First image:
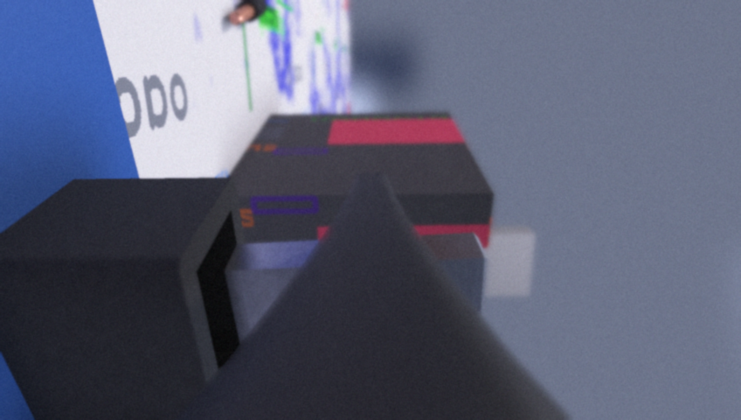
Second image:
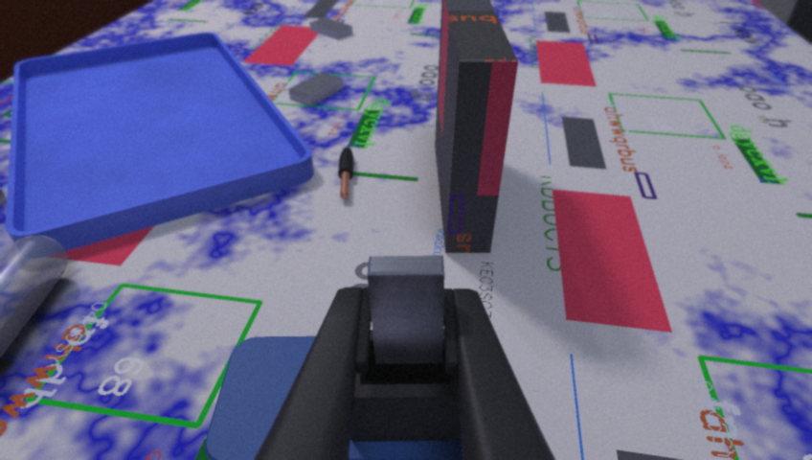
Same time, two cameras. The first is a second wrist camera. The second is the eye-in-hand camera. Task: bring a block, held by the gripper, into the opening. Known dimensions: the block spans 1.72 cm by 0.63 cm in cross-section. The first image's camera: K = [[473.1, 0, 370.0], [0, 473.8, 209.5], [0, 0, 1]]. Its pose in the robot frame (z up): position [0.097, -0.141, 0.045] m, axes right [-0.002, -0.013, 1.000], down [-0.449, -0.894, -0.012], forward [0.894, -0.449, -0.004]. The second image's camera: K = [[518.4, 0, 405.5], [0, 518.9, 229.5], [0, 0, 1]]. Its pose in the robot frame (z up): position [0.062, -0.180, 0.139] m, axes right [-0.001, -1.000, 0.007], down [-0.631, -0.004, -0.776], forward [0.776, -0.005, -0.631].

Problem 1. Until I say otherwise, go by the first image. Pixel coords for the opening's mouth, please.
(231, 319)

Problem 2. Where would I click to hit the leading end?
(238, 312)

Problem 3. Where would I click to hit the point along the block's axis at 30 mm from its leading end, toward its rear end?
(461, 300)

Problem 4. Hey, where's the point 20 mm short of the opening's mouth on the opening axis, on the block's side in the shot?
(384, 317)

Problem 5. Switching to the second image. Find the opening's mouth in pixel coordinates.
(408, 360)

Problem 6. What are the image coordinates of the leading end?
(409, 355)

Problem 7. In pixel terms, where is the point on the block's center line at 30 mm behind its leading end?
(406, 271)

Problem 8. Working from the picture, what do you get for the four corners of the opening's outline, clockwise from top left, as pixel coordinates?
(362, 339), (454, 338), (459, 383), (359, 385)

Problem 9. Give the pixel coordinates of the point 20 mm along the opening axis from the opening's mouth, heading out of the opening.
(409, 309)

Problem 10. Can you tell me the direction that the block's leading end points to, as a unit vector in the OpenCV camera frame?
[0.03, 0.79, 0.62]

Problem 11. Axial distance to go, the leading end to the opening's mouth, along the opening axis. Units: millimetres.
0.5 mm

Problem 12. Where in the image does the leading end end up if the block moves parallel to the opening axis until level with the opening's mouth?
(409, 356)

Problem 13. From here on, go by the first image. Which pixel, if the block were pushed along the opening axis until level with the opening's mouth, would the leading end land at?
(234, 312)

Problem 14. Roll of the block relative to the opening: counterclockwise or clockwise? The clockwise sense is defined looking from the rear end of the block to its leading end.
clockwise

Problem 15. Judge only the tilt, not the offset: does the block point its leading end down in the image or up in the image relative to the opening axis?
down

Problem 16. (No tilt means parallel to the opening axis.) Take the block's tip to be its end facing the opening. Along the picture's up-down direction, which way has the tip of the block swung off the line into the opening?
Downward

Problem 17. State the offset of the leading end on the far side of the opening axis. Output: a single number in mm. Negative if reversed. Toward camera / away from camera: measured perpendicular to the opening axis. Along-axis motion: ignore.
1.2

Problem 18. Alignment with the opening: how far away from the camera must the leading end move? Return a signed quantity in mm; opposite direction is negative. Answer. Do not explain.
-1.2
